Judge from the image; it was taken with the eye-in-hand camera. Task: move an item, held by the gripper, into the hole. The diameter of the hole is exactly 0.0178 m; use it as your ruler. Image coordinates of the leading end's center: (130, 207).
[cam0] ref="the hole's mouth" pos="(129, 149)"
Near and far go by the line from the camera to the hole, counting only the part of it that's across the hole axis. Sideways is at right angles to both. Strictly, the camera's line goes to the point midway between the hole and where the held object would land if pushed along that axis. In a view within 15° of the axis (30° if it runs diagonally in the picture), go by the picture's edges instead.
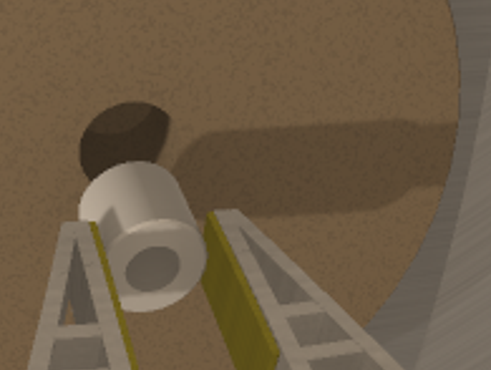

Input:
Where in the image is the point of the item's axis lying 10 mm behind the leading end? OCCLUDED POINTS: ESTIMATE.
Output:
(143, 241)
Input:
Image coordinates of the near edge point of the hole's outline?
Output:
(116, 104)
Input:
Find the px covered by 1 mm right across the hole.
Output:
5.8
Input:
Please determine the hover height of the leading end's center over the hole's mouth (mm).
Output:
8
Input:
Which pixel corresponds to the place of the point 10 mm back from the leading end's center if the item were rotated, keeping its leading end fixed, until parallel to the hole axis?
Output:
(138, 239)
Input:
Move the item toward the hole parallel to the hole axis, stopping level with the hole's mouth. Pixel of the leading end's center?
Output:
(123, 182)
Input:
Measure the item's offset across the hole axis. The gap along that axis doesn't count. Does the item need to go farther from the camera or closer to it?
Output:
Closer to the camera, by 6 mm.
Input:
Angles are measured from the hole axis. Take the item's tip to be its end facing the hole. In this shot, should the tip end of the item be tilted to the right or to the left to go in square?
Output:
It should be tilted to the right.
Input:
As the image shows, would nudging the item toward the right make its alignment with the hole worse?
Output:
No
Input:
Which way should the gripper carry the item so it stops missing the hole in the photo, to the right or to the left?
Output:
It should carry it to the right.
